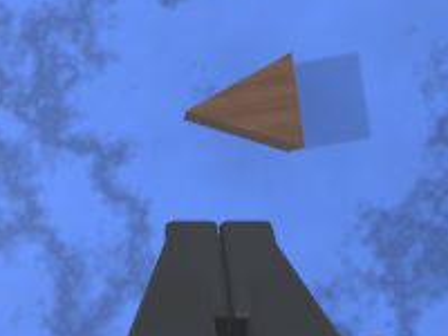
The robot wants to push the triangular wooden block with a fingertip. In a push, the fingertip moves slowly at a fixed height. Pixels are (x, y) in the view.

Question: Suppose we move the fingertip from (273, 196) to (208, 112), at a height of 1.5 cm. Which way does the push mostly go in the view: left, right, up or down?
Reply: up

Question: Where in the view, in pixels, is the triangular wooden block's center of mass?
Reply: (254, 108)

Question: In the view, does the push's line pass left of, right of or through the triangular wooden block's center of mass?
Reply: Left of it

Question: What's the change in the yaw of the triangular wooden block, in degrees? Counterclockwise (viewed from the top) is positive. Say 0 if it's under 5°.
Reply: -21
